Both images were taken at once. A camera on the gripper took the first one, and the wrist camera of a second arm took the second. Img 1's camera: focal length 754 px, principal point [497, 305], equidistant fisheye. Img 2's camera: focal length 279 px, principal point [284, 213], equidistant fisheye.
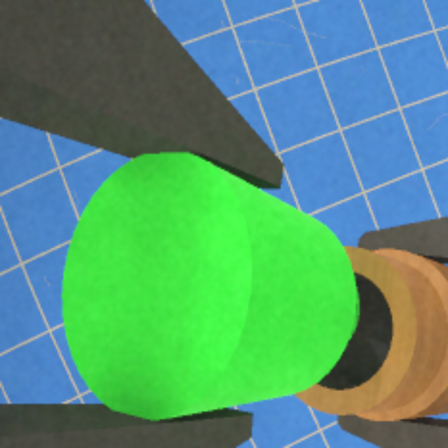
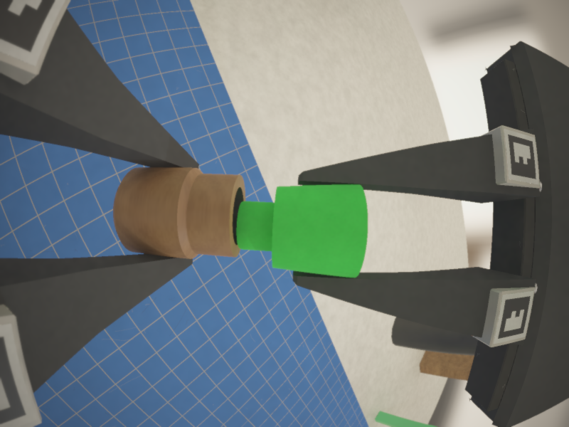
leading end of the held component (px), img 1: [316, 308]
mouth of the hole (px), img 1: [339, 330]
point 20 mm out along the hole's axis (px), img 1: [246, 319]
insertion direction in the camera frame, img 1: [0.31, 0.08, 0.95]
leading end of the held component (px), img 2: [241, 225]
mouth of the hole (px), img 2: [238, 216]
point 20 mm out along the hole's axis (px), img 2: [313, 220]
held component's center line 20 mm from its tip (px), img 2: [312, 229]
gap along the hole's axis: 0.2 mm
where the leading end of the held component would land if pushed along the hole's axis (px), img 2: [240, 225]
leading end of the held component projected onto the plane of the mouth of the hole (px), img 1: [317, 309]
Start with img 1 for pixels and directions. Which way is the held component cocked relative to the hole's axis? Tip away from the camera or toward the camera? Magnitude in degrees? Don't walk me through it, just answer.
0 deg
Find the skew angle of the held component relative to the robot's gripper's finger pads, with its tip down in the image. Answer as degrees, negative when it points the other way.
0
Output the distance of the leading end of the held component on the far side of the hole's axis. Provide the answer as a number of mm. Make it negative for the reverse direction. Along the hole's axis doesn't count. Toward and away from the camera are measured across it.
+3.8
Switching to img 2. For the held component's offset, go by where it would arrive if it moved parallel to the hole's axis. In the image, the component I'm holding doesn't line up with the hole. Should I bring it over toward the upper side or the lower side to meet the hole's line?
upper
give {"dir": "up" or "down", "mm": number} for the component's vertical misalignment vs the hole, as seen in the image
{"dir": "down", "mm": 2.4}
